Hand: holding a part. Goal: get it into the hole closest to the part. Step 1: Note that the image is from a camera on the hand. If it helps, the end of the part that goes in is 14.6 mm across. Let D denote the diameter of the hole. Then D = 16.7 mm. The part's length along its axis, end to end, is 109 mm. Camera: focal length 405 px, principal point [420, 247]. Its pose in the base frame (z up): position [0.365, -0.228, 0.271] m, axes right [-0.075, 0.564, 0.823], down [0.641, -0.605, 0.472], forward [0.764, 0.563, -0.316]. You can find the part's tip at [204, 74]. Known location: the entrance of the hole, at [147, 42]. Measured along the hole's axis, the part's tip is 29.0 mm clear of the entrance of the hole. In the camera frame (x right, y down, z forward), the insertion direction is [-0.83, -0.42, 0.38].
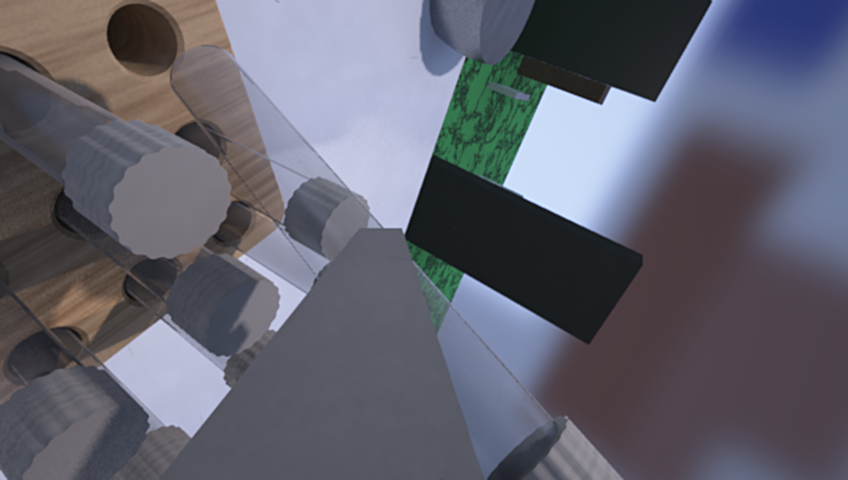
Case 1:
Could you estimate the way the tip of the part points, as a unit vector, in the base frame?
[-0.18, 0.23, -0.95]

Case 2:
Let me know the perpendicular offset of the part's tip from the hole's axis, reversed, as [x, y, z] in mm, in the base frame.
[0.8, 4.0, 0.1]

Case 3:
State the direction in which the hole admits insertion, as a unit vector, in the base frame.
[0.08, 0.00, -1.00]

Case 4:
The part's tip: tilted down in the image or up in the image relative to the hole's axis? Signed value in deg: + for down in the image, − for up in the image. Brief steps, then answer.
Tip at [204, 74]
50 mm back along its center line: [337, 236]
If it were straight, that would be at [387, 150]
The difference has a component of 98.5 px down in the image
At about 5.66 px/mm, that's 98.5 / 5.66 = 17.4 mm
Its rear end leans asin(17.4 / 50) = 20° that way, so its tip points up in the image
Final answer: -20

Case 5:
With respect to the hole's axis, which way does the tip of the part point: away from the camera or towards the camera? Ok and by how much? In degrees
1° away

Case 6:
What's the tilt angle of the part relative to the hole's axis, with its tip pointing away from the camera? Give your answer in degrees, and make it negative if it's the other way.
1

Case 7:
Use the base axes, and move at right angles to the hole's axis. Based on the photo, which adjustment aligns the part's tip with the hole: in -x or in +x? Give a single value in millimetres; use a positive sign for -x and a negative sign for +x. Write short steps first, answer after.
Move down in the image ≈ -2.0 mm, along [0.76, -0.64, 0.06]
Move away from the camera ≈ 3.6 mm, along [0.64, 0.77, 0.05]
x: -2.0 × 0.76 + 3.6 × 0.64 = 0.8 mm
Final answer: -0.8

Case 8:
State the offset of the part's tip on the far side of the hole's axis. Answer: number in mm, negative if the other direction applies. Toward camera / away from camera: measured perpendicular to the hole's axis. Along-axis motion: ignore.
-3.6

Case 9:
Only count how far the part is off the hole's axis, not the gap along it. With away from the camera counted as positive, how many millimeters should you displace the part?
3.6 mm

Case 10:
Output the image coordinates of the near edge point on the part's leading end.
[174, 63]

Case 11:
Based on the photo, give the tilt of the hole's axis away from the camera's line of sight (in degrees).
29

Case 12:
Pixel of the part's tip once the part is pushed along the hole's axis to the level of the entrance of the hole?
[130, 44]

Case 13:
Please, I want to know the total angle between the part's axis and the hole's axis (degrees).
20
